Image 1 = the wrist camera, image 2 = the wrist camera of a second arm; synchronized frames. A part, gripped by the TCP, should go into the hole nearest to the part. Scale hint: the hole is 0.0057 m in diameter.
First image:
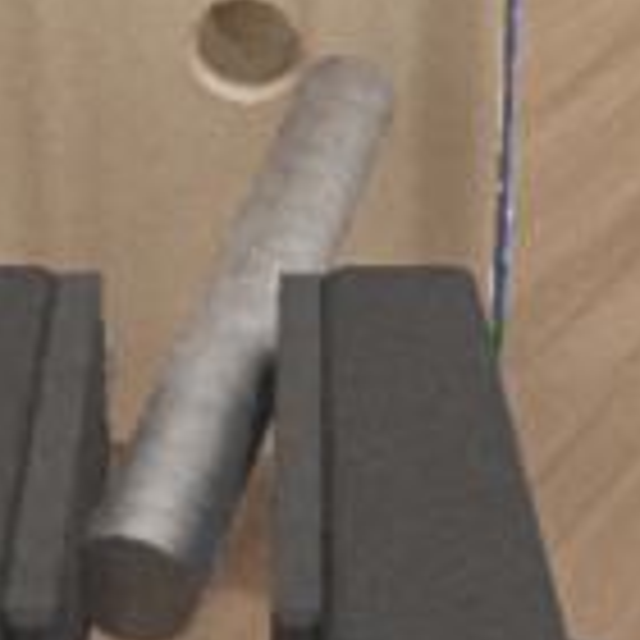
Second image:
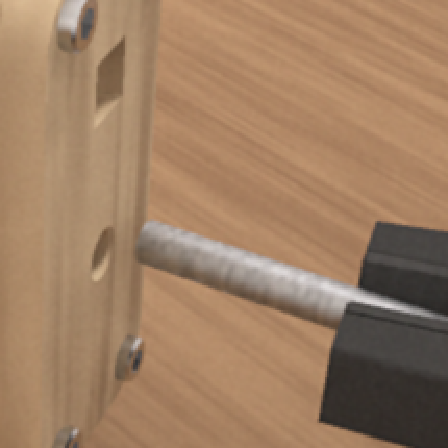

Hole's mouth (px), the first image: [244, 49]
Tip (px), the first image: [347, 98]
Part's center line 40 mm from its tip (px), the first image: [142, 565]
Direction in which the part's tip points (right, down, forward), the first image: [0.22, -0.41, 0.89]
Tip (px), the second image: [145, 241]
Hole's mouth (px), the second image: [102, 253]
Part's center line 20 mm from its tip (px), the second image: [300, 293]
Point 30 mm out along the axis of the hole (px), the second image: [353, 321]
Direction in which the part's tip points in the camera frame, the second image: [-0.82, -0.35, 0.46]
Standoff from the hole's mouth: 0.0030 m
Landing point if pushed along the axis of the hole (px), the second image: [122, 235]
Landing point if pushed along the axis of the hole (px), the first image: [352, 72]
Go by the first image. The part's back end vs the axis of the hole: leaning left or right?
Left
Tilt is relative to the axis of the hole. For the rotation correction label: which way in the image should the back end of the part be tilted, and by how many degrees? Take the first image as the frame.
Right, 7°
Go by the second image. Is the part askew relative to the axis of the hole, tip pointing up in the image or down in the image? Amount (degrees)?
Up, 4 degrees
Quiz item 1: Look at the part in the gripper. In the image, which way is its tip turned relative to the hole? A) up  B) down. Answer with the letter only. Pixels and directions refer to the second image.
A
